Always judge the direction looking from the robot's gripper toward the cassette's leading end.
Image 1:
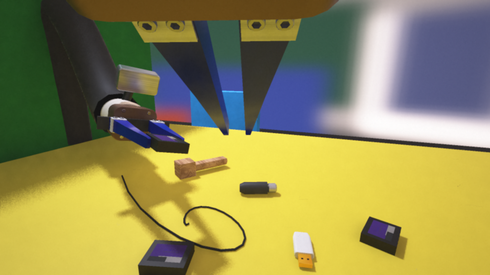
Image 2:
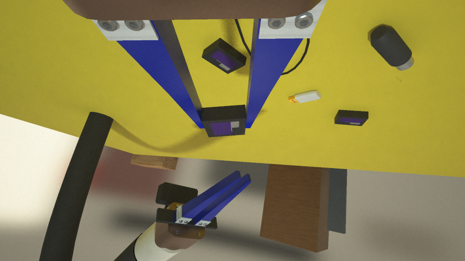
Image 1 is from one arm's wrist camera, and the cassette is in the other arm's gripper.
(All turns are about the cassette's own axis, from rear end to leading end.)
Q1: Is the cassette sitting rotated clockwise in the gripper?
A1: No
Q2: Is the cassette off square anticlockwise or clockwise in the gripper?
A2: Anticlockwise
